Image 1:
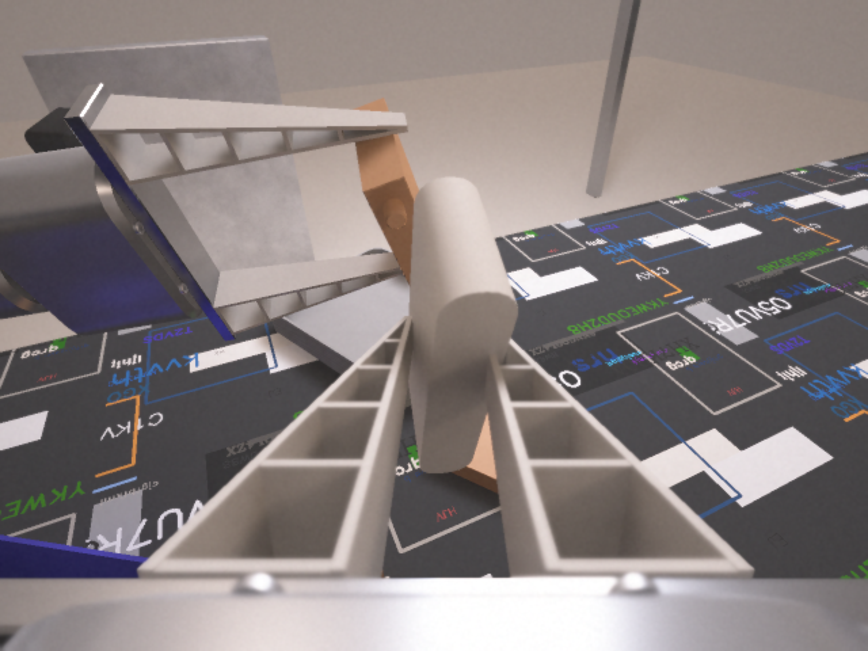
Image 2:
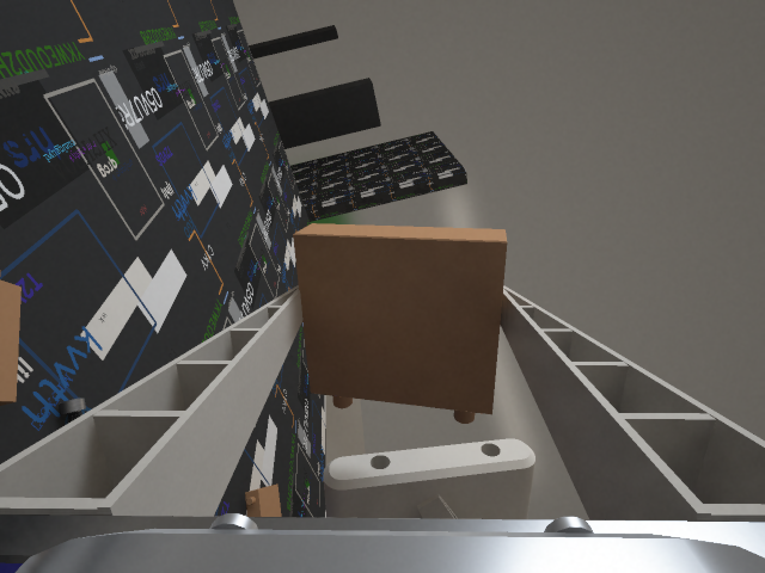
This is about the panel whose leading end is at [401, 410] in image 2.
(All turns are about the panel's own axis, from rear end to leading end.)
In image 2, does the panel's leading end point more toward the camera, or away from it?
Away
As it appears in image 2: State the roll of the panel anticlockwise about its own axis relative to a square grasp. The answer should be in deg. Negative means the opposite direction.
-11.3
